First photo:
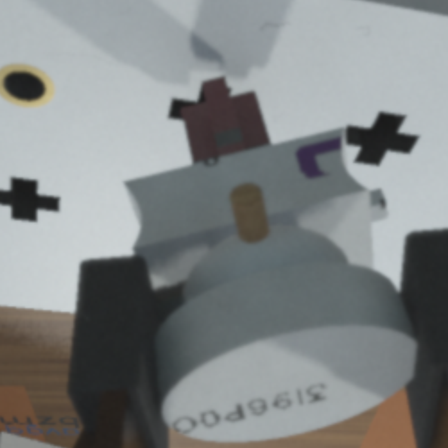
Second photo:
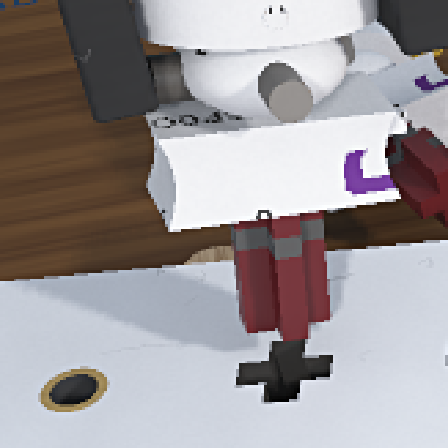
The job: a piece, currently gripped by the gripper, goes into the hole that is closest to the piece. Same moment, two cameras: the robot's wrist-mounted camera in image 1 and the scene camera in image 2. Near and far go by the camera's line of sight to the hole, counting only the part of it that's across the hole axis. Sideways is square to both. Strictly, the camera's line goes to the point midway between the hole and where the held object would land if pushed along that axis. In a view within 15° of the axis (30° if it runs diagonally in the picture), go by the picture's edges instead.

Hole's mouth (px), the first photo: (209, 114)
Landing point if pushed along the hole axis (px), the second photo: (292, 343)
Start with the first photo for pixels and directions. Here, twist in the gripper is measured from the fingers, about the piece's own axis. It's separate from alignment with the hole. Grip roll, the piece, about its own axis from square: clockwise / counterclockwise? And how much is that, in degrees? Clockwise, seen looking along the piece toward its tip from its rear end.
Counterclockwise, 4°
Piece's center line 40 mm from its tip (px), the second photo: (261, 63)
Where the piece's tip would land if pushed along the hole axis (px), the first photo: (219, 89)
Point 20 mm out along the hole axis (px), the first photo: (208, 207)
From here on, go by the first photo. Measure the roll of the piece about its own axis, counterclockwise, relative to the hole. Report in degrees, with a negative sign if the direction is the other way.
21
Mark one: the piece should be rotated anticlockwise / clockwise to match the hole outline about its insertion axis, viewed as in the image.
clockwise
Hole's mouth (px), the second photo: (284, 370)
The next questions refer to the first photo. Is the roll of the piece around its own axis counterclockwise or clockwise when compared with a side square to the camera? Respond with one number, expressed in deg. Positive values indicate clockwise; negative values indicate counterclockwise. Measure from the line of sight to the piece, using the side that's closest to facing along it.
1
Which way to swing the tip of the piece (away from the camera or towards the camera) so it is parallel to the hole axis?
Towards
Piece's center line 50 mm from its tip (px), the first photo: (282, 348)
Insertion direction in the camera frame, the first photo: [-0.01, -0.87, 0.49]
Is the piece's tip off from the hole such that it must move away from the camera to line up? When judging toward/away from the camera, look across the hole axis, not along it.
Yes
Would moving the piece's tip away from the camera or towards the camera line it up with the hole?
Away
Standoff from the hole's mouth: 4.2 mm
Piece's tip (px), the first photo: (219, 108)
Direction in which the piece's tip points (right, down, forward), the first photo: [-0.18, -0.77, 0.61]
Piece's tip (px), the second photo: (286, 321)
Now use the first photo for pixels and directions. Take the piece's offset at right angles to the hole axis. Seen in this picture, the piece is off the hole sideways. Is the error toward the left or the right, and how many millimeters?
Toward the right, 1.7 mm
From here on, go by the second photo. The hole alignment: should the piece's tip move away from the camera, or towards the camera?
Towards
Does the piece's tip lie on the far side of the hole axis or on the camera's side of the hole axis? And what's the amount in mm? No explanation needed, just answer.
Far side, 5.7 mm
